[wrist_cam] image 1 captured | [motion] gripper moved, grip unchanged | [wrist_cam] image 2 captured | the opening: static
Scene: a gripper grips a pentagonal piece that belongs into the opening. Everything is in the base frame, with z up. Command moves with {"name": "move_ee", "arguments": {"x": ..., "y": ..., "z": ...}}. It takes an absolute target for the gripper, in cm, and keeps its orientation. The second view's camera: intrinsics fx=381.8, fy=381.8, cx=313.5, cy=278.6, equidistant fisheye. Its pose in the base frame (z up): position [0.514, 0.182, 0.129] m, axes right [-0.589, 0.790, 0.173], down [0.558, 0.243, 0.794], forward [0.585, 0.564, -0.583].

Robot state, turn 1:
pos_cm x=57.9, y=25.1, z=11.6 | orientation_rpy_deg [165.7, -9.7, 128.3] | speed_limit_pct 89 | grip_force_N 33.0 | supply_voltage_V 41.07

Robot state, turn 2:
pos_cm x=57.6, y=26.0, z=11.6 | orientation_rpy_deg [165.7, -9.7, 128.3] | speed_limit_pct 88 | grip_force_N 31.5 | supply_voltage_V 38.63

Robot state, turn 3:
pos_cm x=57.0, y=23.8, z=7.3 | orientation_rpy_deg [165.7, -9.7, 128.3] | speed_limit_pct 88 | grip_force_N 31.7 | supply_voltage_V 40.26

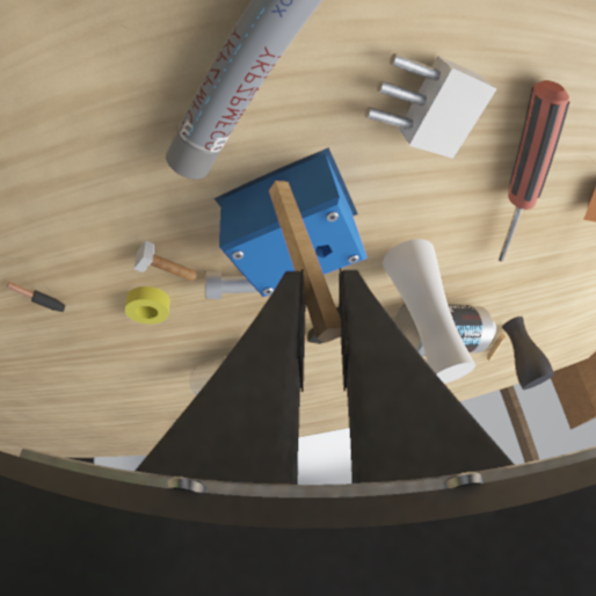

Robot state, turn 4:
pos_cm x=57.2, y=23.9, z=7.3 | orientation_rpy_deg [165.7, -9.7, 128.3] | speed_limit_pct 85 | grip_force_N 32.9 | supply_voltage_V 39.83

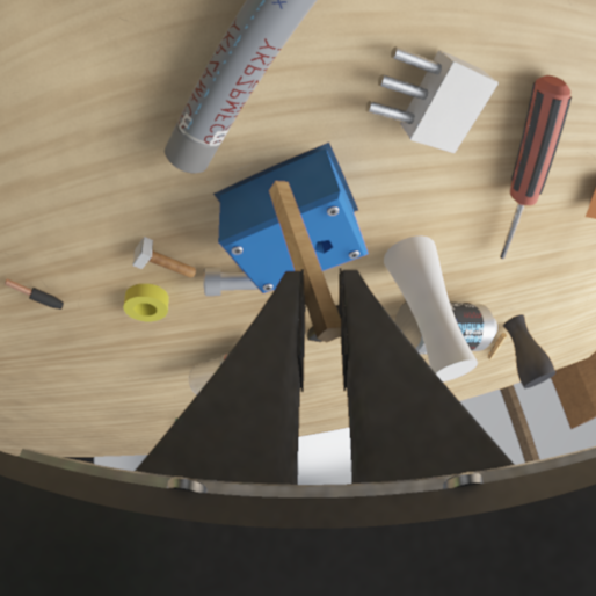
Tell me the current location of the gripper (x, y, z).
x=57.2, y=23.9, z=7.3
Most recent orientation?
[165.7, -9.7, 128.3]
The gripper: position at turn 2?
x=57.6, y=26.0, z=11.6
